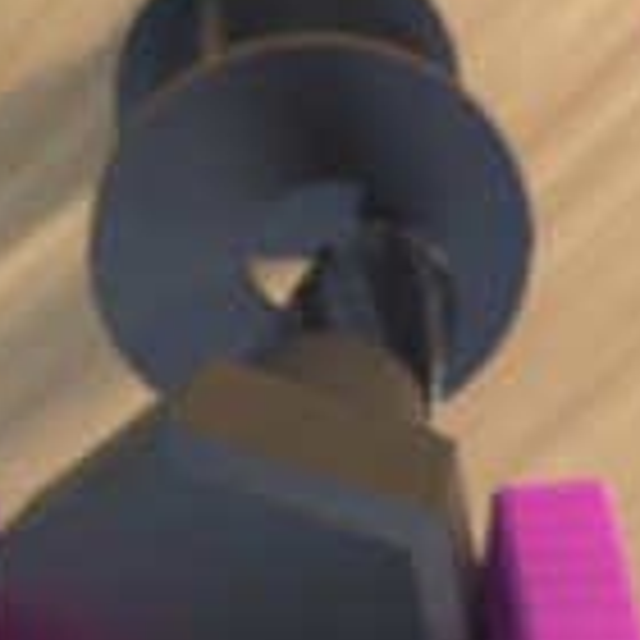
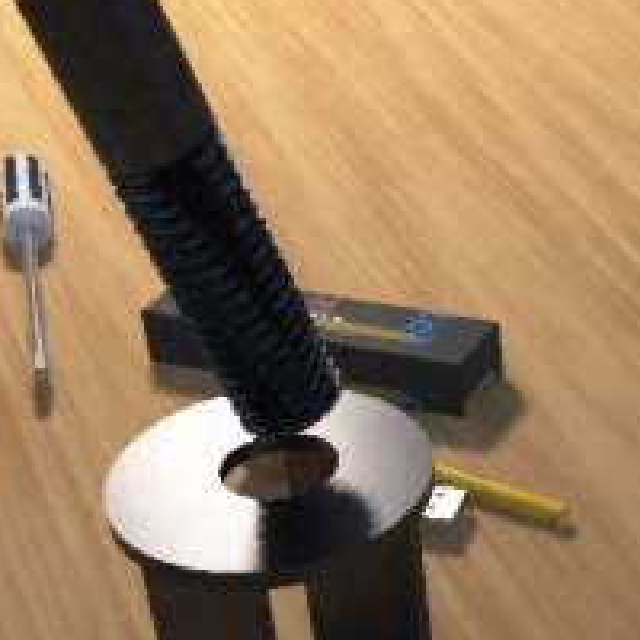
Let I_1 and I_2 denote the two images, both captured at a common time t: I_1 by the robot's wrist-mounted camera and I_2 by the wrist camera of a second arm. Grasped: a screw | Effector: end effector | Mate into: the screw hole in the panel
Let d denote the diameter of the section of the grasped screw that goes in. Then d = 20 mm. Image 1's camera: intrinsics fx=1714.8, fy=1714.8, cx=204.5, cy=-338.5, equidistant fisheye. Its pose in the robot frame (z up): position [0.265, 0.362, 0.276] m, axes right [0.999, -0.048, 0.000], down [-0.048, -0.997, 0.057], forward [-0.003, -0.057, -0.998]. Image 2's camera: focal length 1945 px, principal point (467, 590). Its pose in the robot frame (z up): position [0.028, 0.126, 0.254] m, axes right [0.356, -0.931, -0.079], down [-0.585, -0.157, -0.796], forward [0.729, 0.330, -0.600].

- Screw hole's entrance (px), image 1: (332, 258)
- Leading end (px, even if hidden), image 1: (379, 299)
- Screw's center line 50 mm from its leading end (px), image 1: (332, 415)
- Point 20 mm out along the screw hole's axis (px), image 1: (344, 324)
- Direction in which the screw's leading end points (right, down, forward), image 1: [0.19, 0.14, 0.97]
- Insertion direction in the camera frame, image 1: [0.00, -0.06, 1.00]
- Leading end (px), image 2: (292, 404)
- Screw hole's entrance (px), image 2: (278, 465)
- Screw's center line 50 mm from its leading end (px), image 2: (170, 165)
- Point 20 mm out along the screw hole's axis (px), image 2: (262, 367)
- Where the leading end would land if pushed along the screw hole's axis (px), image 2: (299, 451)
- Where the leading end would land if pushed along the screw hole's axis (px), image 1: (372, 268)
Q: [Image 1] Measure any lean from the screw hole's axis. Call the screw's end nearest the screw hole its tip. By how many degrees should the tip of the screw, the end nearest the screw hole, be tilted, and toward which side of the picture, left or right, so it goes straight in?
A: 8° to the left
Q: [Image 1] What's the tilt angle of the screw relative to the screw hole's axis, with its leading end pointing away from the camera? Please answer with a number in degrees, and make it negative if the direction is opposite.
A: 13
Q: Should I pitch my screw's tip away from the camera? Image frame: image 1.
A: No.
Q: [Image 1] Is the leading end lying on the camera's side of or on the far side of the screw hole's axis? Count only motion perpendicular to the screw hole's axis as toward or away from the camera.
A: Far side
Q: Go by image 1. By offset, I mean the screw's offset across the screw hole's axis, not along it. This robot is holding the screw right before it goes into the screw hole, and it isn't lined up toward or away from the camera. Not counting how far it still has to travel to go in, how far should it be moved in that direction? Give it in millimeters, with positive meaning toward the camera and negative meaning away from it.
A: +2.5 mm
